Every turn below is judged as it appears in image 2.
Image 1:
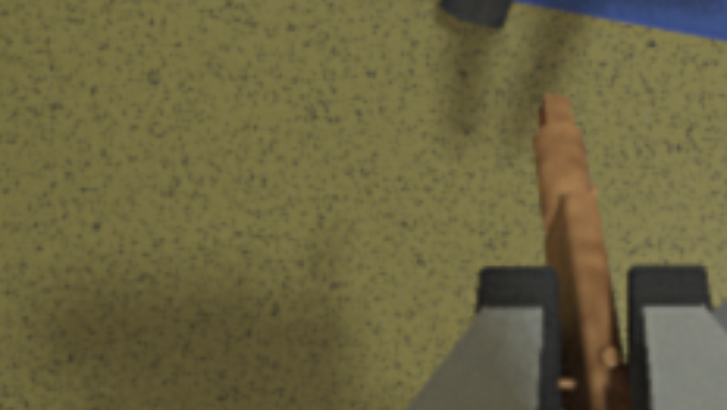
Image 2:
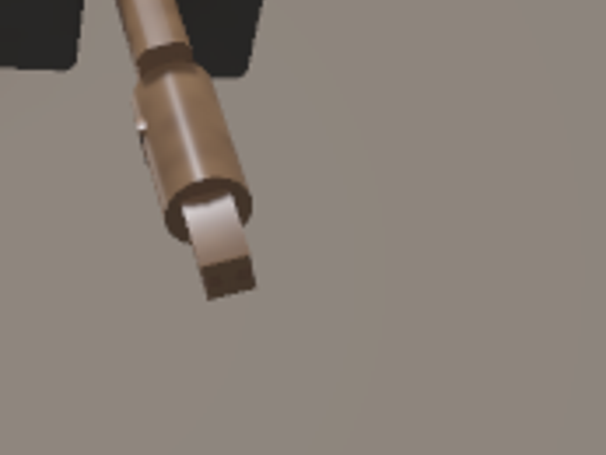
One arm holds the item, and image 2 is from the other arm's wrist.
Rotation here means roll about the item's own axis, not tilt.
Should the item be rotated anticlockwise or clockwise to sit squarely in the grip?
Clockwise
